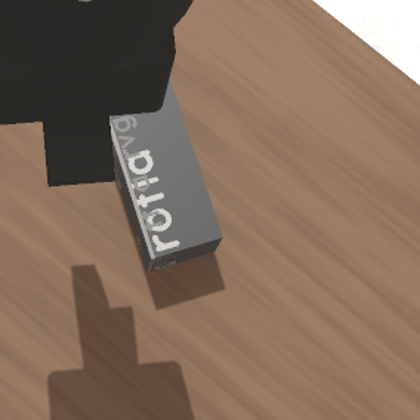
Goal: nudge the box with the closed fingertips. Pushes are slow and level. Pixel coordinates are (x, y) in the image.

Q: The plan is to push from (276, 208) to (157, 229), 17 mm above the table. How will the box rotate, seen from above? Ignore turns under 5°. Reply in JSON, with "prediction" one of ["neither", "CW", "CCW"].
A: {"prediction": "CW"}

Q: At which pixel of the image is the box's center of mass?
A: (158, 177)
